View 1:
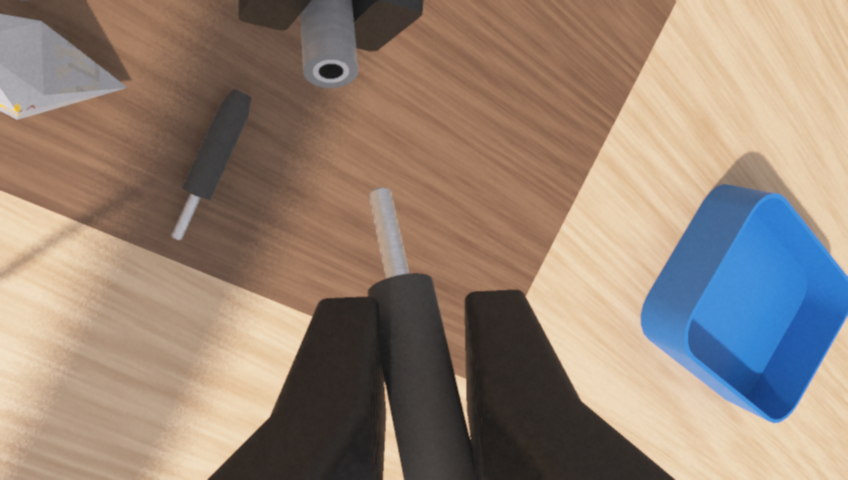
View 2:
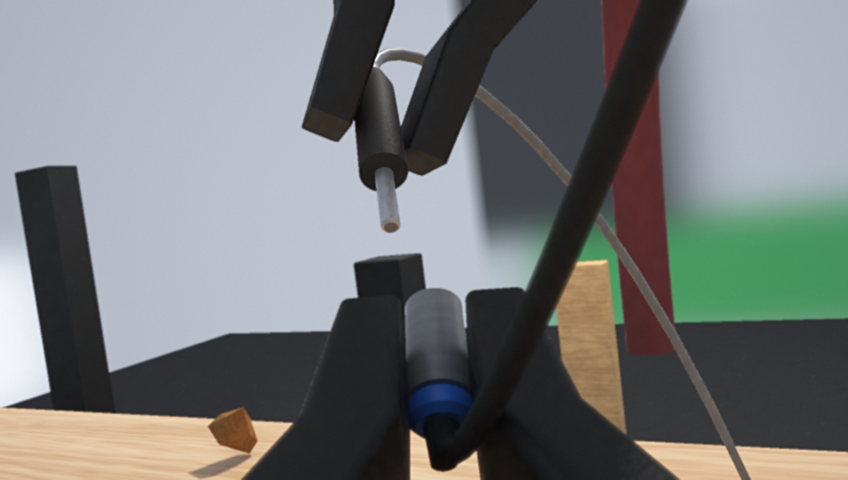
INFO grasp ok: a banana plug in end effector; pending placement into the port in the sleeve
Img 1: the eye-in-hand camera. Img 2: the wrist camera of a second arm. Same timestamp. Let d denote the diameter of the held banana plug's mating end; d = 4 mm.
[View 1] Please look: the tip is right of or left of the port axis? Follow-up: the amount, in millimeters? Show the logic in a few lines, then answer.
Tip at (379, 191), port at (331, 71)
Gap along the axis ≈ 23.3 mm
Pushed straight in, it lands at (368, 80)
Its miss has a component of 36.0 px right
Scale that way ≈ 5.47 px/mm
Offset = 36.0 / 5.47 = 6.6 mm
Answer: right, 6.6 mm
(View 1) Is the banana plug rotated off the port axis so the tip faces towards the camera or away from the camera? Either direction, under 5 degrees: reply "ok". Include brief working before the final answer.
If it were straight, the banana plug would be seen about 62° from end-on
It's seen about 62° from end-on
Its tail end leans 62 - 62 = 0°
Answer: ok
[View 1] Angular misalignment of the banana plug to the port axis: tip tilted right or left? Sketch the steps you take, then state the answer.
Tip at (379, 191)
30 mm back along its center line: (415, 357)
If it were straight, that would be at (397, 361)
The difference has a component of 18.4 px right
At about 6.42 px/mm, that's 18.4 / 6.42 = 2.9 mm
Its tail end leans asin(2.9 / 30) = 6° that way, so its tip points left
Answer: left
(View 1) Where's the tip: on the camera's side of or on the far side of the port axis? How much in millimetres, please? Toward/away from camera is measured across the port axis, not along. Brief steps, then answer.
View 1: tip at (379, 191), port at (331, 71)
View 2: tip at (390, 227), port at (433, 308)
Let g be the gap along the axis, d the offset away from view 1's camera, and s the offset to the right in view 1
s ≈ 6.6 mm
In view 1 it looks 20.5 mm out along the axis: 0.79 g + 0.61 d - 0.02 s = 20.5
In view 2 it looks 16.5 mm out along the axis: 0.72 g - 0.63 d + 0.29 s = 16.5
Solving: g = 23.4 mm, d = 3.6 mm
Answer: far side, 3.6 mm
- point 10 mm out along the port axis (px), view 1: (334, 117)
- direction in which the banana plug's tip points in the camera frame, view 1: [-0.22, -0.89, 0.39]
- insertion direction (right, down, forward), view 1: [-0.12, -0.91, 0.39]
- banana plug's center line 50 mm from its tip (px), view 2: (373, 95)
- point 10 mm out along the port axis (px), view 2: (431, 268)
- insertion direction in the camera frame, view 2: [0.05, 0.65, -0.76]
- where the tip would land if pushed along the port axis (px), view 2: (390, 313)
